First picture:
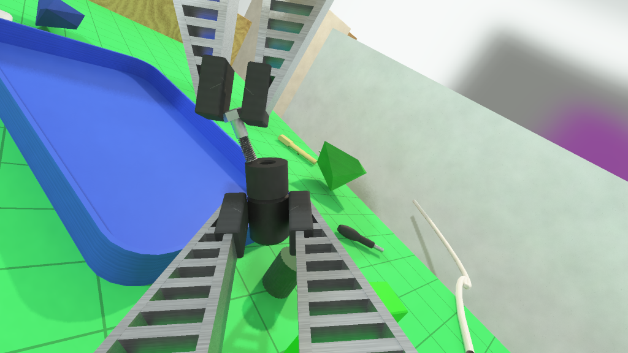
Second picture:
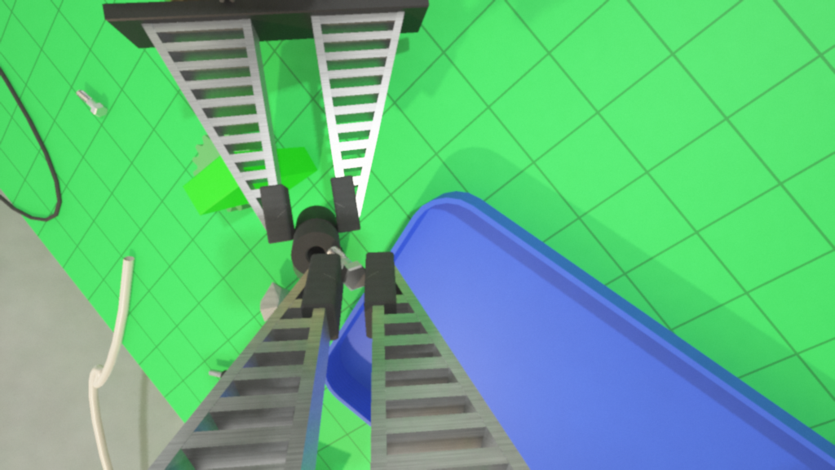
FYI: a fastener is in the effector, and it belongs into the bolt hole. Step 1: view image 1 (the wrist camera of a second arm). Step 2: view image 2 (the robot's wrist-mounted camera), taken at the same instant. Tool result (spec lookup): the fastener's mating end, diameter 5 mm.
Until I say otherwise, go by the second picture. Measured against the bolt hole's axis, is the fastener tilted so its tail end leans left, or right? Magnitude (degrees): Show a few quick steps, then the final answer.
Leading end at [333, 252]
20 mm back along its center line: [355, 277]
If it were straight, that would be at [335, 279]
The difference has a component of 20.3 px right
At about 3.31 px/mm, that's 20.3 / 3.31 = 6.1 mm
Its tail end leans asin(6.1 / 20) = 18° that way, so its leading end points left
Answer: Right, 18°

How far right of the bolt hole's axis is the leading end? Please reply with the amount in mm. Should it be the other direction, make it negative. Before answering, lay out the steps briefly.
Leading end at [333, 252], bolt hole at [316, 254]
Gap along the axis ≈ 0.8 mm
Pushed straight in, it lands at [333, 251]
Its miss has a component of 17.0 px right
Scale that way ≈ 2.92 px/mm
Offset = 17.0 / 2.92 = 5.8 mm
Answer: 5.8

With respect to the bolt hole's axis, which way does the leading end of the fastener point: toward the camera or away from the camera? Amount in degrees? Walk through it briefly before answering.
Leading end at [333, 252]
20 mm back along its center line: [355, 277]
If it were straight, that would be at [335, 279]
The difference has a component of 0.7 px away from the camera
At about 2.92 px/mm, that's 0.7 / 2.92 = 0.2 mm
Its tail end leans asin(0.2 / 20) = 1° that way, so its leading end points toward the camera
Answer: Toward, 1°
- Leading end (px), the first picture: [251, 160]
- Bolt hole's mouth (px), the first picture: [266, 162]
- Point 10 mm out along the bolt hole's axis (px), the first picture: [265, 137]
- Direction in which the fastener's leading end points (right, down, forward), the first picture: [0.31, 0.92, 0.23]
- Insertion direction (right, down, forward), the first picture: [0.00, 0.96, 0.27]
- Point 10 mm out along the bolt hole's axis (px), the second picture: [316, 267]
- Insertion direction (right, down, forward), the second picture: [-0.23, -0.33, 0.91]
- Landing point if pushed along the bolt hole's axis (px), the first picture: [251, 162]

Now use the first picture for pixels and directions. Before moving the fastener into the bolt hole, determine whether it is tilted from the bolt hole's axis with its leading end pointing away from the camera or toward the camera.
Toward

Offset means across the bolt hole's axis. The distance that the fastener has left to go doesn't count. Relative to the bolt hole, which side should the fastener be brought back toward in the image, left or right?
Right
